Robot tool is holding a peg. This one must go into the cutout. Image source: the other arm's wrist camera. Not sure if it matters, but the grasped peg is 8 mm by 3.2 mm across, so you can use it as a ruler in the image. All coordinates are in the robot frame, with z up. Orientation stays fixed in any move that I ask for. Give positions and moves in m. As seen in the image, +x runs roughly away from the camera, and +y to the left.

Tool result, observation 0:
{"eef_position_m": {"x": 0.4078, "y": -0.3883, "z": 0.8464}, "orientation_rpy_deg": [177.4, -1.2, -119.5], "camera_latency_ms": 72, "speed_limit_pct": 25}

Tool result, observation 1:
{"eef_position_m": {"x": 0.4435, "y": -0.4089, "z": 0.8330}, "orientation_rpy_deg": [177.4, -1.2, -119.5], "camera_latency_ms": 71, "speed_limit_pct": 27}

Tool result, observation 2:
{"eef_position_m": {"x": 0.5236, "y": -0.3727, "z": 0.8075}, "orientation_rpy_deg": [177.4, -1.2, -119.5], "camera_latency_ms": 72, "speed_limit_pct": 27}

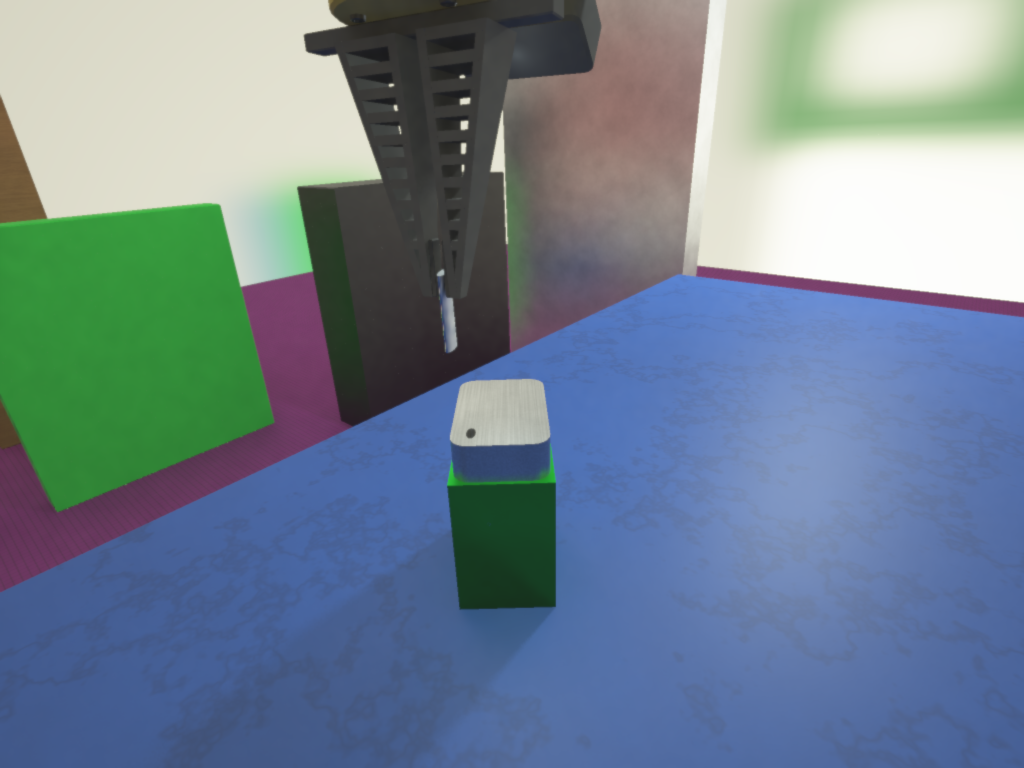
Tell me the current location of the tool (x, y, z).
{"x": 0.5236, "y": -0.3727, "z": 0.8075}

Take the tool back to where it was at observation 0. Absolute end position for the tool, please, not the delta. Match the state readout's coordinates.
{"x": 0.4078, "y": -0.3883, "z": 0.8464}
